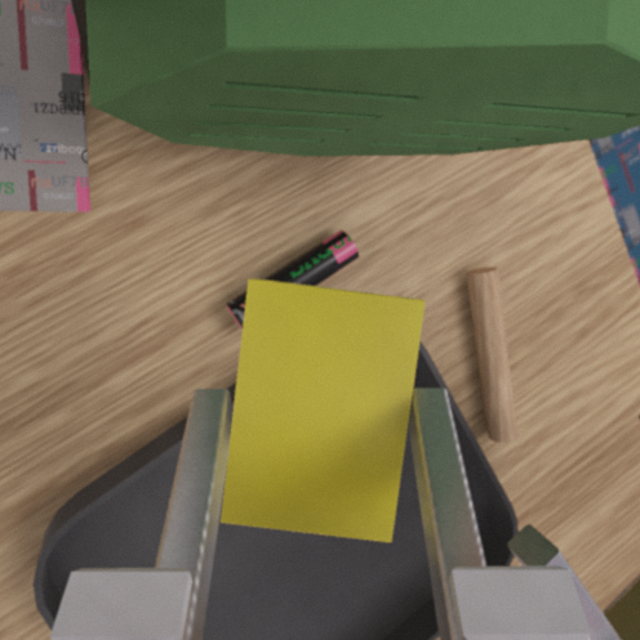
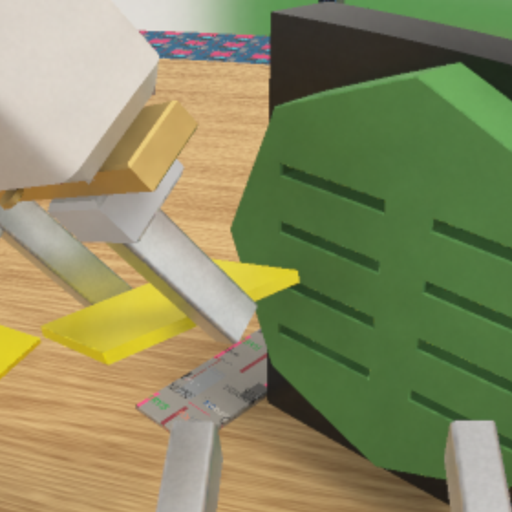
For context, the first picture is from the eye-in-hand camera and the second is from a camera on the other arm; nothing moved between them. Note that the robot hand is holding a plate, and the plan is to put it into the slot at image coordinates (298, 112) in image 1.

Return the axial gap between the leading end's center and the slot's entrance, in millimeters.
35.5 mm
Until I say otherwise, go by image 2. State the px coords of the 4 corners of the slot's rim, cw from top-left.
(280, 222), (378, 262), (377, 273), (280, 232)
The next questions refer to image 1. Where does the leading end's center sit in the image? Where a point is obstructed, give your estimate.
(337, 289)
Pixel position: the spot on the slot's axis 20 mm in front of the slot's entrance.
(299, 211)
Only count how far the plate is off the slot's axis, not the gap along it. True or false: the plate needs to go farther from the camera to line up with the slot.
True
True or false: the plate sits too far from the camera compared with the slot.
False
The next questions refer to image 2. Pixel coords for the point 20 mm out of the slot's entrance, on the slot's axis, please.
(280, 272)
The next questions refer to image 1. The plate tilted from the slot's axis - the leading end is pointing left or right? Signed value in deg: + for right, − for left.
+7
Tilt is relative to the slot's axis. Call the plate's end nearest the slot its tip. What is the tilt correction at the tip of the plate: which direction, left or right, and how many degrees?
Left, 7°
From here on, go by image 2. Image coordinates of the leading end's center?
(253, 269)
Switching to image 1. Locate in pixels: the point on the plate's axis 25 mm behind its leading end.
(321, 411)
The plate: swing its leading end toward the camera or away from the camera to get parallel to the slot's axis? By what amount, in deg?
Toward, 3 deg
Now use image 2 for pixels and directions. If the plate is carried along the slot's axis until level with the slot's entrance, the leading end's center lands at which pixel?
(342, 221)
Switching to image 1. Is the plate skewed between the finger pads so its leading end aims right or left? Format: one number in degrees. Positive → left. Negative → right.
-7
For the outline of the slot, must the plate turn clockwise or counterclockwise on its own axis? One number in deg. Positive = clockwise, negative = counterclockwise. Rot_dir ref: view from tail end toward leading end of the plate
+19
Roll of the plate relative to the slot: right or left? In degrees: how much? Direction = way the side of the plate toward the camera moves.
Left, 19 deg
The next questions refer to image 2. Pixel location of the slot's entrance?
(327, 246)
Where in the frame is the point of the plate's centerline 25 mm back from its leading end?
(167, 303)
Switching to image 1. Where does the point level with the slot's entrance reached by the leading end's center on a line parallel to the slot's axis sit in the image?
(337, 104)
